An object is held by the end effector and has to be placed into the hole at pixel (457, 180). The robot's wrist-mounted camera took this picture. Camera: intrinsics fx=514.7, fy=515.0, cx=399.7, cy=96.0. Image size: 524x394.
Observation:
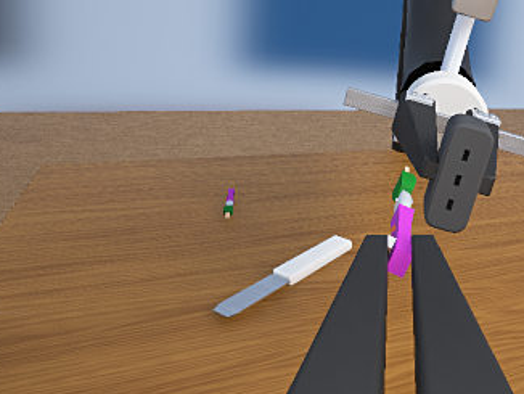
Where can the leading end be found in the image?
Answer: (405, 171)

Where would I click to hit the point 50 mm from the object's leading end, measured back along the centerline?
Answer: (402, 219)

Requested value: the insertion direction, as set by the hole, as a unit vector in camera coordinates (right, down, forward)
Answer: [0.03, -0.19, 0.98]

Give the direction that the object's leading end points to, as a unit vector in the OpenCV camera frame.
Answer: [0.03, -0.19, 0.98]

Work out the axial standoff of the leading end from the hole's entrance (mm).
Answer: 6.0 mm

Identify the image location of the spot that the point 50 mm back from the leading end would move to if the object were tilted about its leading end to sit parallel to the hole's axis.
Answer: (402, 219)

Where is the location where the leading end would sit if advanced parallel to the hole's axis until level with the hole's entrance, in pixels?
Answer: (405, 166)

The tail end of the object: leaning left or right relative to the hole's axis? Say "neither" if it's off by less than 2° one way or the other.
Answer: neither

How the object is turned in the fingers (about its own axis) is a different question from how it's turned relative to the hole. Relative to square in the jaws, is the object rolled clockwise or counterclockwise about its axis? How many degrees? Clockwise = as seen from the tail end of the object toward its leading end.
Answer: Hard to tell from this view: somewhere between 29.0° clockwise and 10.0° counterclockwise. I'd look again from closer, or from another side.

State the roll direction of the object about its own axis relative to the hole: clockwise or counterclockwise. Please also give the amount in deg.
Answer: Can't tell exactly from this view: probably between 32.0° clockwise and 8.0° counterclockwise. A closer look or another angle would help.

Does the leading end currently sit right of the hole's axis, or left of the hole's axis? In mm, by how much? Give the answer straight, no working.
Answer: left, 22.6 mm

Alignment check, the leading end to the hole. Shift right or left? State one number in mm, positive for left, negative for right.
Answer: -22.6

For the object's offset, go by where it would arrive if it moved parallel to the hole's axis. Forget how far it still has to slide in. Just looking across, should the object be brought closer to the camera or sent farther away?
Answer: farther away
